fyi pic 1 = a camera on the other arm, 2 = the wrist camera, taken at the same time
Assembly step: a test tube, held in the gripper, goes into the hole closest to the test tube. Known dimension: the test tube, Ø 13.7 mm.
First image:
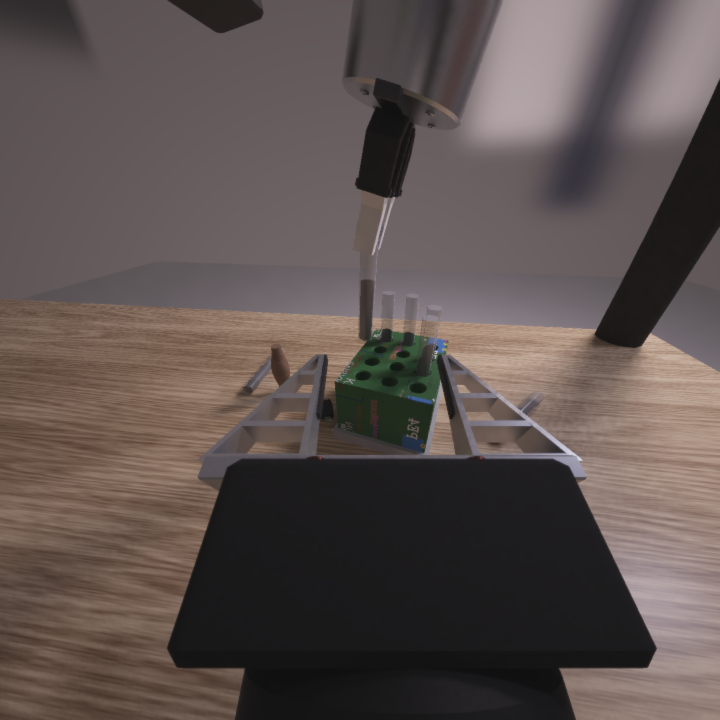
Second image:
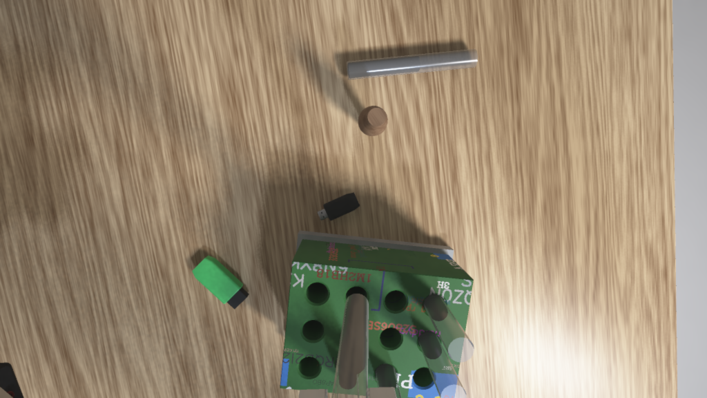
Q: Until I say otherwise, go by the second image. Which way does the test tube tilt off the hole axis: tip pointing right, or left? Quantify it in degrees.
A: 4° right

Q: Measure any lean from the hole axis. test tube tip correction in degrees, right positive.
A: -4

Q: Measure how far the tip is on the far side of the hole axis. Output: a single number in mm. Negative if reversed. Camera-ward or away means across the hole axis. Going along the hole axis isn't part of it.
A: -7

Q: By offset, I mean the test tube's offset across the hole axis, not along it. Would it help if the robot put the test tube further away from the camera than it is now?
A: Yes

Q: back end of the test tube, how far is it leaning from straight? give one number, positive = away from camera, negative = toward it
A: +3°

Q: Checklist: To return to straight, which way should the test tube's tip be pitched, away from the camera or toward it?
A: The tip should be pitched 3° away from the camera.
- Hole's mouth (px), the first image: (371, 361)
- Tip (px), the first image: (365, 338)
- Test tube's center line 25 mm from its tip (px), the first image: (366, 315)
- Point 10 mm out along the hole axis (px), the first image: (371, 352)
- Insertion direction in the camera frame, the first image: [-0.01, 0.84, 0.55]
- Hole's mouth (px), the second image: (356, 297)
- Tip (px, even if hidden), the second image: (357, 303)
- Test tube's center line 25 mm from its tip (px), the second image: (355, 325)
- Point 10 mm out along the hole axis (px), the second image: (357, 303)
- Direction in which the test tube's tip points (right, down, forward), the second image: [0.04, -0.18, 0.98]
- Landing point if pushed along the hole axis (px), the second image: (355, 287)
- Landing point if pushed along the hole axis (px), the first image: (365, 360)
